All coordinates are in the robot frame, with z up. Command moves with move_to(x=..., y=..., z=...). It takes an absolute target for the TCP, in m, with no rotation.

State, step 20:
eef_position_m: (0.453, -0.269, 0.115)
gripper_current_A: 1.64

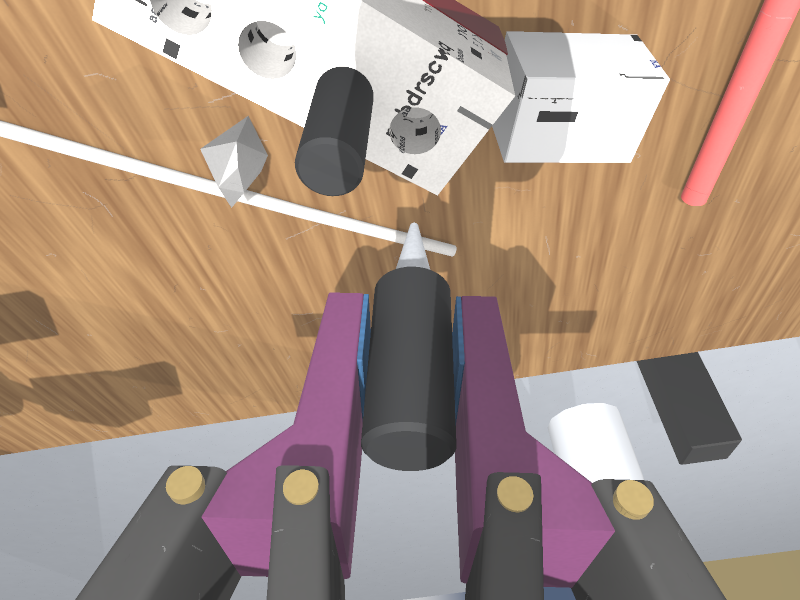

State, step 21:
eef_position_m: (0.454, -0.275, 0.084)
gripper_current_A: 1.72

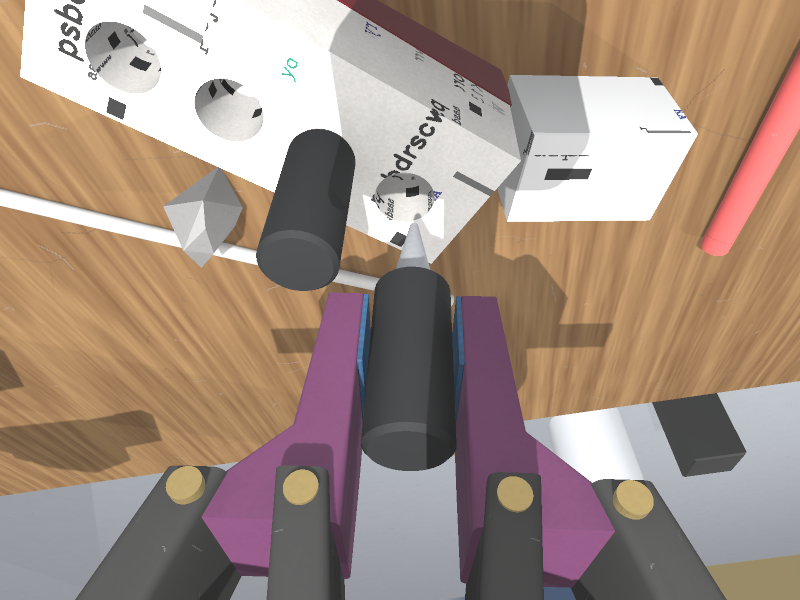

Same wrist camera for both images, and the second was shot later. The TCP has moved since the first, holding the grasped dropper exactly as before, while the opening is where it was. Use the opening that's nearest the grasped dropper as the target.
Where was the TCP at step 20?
(0.453, -0.269, 0.115)
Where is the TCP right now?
(0.454, -0.275, 0.084)
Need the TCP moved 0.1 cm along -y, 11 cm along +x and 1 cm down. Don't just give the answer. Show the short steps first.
Now at (0.454, -0.275, 0.084)
Move by (0.110, -0.001, -0.010)
x: 0.454 + 0.110 = 0.564
y: -0.275 - 0.001 = -0.276
z: 0.084 - 0.010 = 0.074
So: move_to(x=0.564, y=-0.276, z=0.074)
